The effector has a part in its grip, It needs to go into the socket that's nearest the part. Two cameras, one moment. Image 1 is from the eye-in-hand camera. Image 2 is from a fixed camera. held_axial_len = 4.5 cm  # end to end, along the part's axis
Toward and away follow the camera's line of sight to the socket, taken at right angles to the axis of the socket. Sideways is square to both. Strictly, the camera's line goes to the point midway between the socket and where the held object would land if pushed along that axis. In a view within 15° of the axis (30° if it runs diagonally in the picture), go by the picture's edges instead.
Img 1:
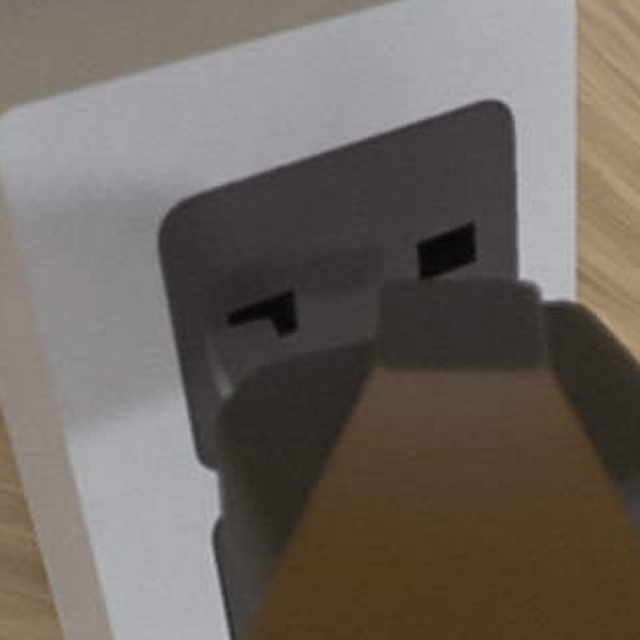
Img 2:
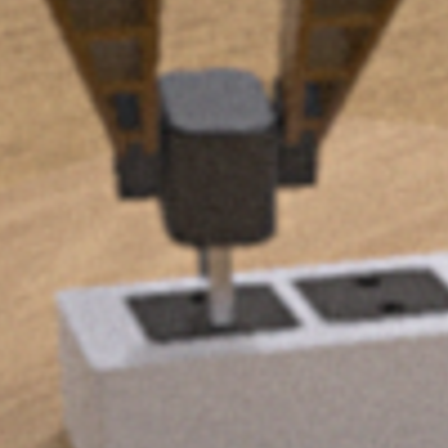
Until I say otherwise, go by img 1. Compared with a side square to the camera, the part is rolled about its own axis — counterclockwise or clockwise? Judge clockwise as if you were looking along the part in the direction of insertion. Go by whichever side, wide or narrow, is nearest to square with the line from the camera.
Clockwise
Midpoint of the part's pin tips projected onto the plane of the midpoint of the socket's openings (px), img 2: [214, 317]
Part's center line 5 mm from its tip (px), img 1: [361, 343]
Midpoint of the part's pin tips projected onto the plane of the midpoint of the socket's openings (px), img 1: [322, 297]
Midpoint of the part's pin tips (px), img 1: [344, 316]
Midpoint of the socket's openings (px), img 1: [358, 286]

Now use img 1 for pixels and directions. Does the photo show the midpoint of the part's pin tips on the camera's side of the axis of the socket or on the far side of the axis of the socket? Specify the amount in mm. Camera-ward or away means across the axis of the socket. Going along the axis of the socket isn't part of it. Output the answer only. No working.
Camera's side, 3 mm

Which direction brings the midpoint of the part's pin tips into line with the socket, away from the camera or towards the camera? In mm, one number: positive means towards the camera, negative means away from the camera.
-3
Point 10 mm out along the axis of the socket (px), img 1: [409, 329]
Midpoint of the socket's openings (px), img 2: [211, 311]

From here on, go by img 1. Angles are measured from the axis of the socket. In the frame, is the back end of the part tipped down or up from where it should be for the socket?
down

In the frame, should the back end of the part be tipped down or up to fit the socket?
up
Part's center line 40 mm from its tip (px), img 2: [215, 121]

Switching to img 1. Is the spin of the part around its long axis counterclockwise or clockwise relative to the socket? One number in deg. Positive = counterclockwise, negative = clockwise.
-3

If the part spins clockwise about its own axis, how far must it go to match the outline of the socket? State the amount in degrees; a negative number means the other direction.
-3
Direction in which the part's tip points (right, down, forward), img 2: [-0.09, 0.92, 0.39]
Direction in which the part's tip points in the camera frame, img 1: [-0.39, -0.49, 0.78]
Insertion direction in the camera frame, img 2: [0.00, 0.97, 0.24]

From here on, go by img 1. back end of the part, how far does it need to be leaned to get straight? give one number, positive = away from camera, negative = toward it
+5°

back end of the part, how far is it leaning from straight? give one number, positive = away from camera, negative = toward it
-5°
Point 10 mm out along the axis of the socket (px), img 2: [209, 266]
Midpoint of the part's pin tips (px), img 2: [213, 296]
